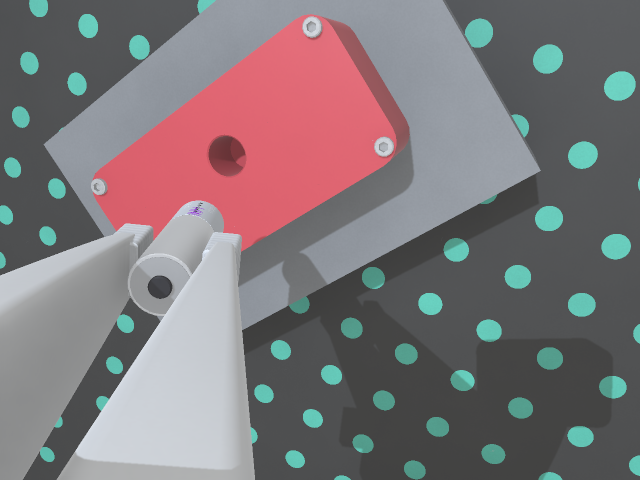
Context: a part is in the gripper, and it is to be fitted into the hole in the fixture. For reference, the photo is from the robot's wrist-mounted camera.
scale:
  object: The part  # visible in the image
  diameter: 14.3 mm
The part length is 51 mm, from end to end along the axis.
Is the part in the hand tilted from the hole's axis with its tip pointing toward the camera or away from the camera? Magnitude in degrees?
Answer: 16.4 degrees away
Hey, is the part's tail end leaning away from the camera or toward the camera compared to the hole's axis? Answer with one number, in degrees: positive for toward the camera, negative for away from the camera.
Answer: 16.4
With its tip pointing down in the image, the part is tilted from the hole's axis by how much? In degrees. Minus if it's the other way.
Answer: -7.5
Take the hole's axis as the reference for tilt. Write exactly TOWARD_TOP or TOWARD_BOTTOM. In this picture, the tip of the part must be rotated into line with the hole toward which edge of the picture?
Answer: TOWARD_BOTTOM
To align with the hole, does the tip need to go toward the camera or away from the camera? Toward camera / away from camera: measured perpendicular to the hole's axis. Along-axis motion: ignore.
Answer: Away
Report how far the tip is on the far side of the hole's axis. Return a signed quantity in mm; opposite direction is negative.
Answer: -6.0
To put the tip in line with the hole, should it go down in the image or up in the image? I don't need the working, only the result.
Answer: Up
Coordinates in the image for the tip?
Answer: (199, 224)
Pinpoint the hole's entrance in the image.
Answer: (226, 156)
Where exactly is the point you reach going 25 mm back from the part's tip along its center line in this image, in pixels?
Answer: (183, 250)
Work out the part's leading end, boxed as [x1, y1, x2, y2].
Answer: [175, 200, 224, 247]
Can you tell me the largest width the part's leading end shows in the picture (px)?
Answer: 50
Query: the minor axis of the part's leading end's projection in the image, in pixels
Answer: 46
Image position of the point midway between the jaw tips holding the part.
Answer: (182, 253)
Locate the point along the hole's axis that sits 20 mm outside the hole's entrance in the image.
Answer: (200, 164)
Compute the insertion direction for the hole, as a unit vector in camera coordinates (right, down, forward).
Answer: [0.28, -0.27, 0.92]
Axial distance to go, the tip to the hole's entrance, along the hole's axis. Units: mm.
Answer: 45.7 mm
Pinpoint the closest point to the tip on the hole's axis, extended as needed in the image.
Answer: (159, 178)
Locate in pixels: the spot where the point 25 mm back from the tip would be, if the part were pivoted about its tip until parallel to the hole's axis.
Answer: (153, 248)
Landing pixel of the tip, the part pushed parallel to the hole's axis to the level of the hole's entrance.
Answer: (258, 193)
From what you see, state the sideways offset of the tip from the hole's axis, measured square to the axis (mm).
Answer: 17.7
